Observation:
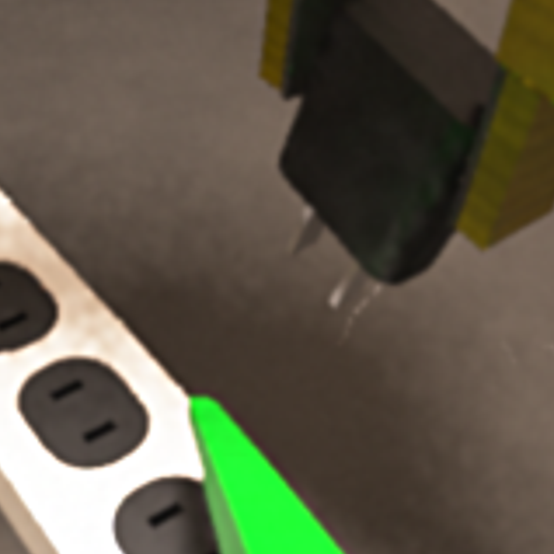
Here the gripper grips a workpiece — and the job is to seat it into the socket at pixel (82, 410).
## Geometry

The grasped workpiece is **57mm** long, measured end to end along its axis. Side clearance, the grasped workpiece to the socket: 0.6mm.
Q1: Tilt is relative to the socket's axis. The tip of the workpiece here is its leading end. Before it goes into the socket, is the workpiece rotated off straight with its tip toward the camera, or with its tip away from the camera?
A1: It's rotated with its tip away from the camera.
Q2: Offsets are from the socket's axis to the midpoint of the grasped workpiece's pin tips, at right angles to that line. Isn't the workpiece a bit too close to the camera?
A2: No
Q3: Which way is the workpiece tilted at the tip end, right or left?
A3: Left
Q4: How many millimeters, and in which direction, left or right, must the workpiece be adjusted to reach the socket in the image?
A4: 42.5 mm, left
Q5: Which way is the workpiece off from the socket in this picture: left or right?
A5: right
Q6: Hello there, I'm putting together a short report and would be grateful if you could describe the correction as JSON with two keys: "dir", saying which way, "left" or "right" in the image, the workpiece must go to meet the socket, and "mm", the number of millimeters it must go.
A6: {"dir": "left", "mm": 42.5}
